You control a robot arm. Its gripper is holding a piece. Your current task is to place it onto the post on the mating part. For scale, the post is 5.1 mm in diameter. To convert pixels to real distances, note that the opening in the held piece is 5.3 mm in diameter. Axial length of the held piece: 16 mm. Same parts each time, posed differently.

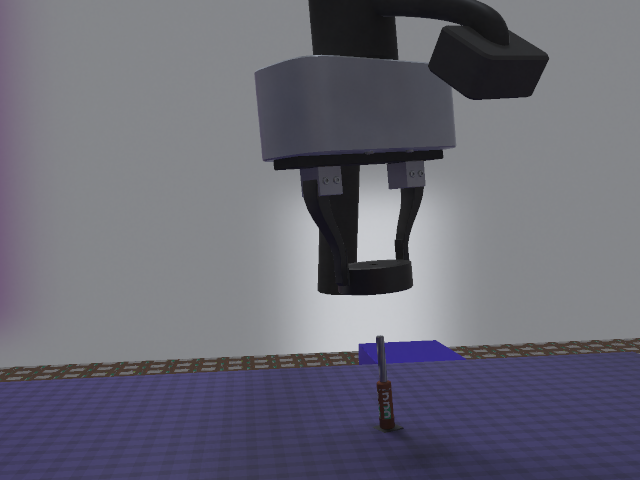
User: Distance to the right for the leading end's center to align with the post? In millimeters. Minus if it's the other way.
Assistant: 0
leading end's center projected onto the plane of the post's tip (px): [379, 335]

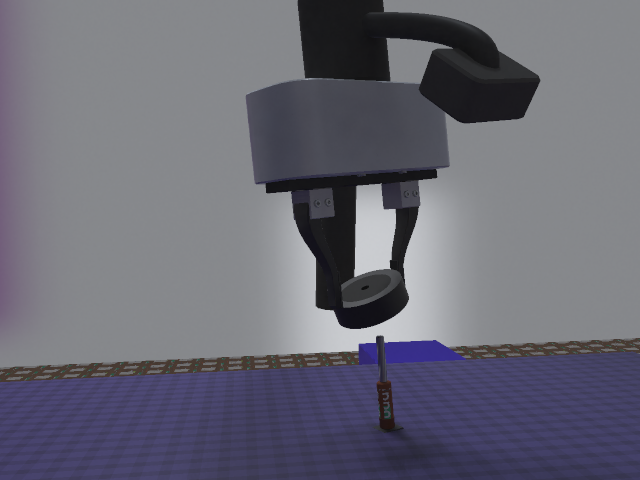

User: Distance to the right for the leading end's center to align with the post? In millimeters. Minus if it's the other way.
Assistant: 2
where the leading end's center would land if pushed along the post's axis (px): [375, 337]

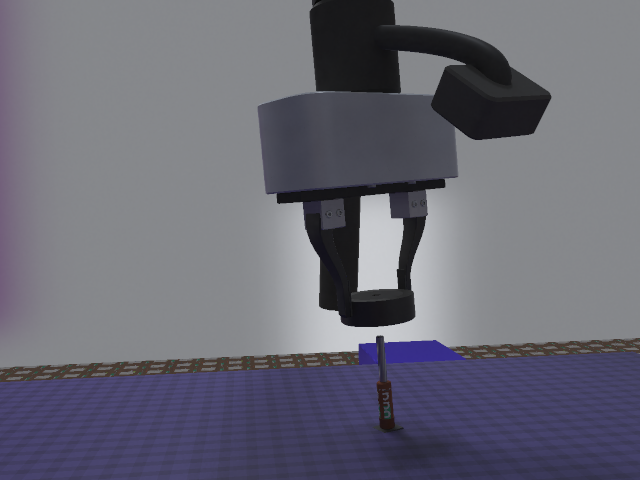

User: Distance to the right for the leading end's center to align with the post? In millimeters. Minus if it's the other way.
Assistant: 0
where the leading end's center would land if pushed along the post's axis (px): [379, 335]

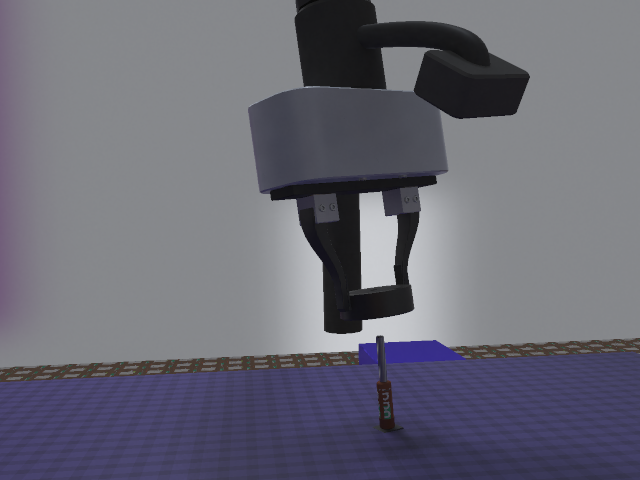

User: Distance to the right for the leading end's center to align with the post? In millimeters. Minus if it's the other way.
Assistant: 0
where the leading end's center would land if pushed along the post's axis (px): [379, 335]

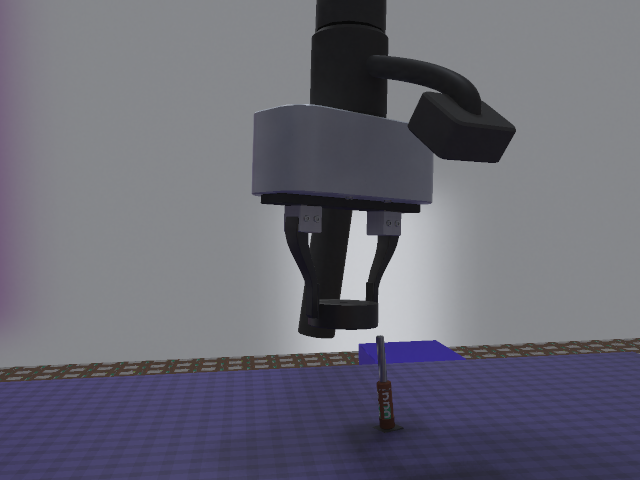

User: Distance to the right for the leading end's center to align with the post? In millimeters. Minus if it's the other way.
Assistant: 23
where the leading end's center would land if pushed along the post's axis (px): [343, 330]

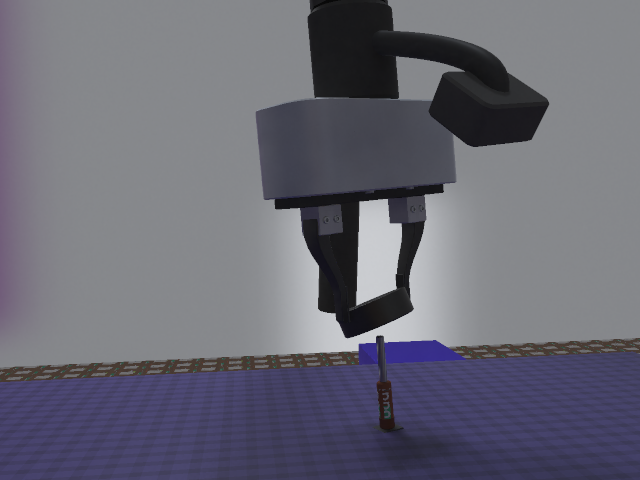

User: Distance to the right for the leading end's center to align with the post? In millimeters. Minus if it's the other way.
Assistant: -1
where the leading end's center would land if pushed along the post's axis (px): [380, 336]

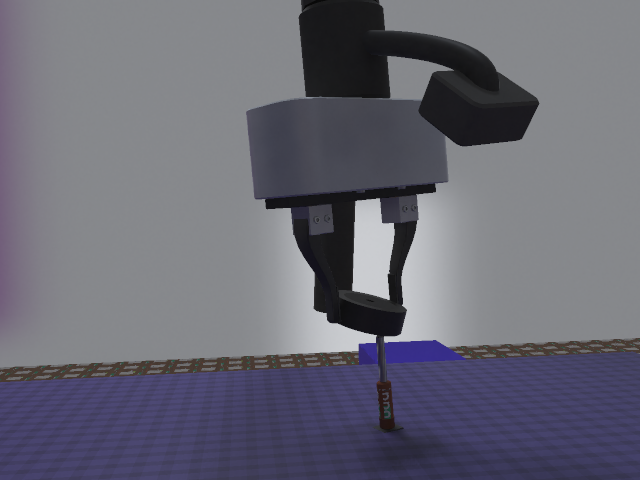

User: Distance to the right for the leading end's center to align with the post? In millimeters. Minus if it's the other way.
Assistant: 9
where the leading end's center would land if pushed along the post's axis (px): [365, 337]

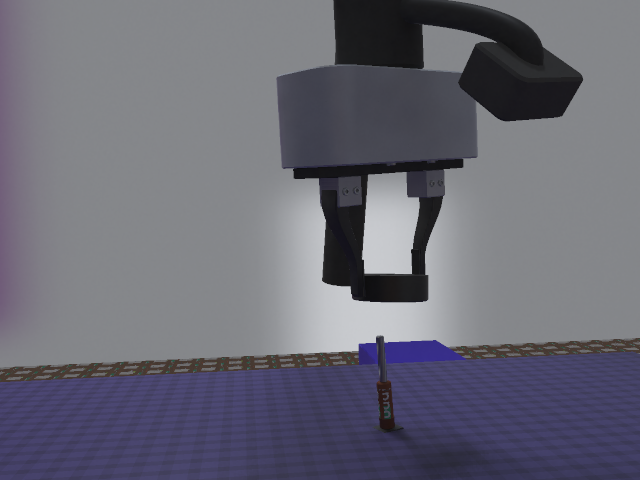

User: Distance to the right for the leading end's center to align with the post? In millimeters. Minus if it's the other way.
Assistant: -8
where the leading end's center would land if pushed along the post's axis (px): [392, 337]
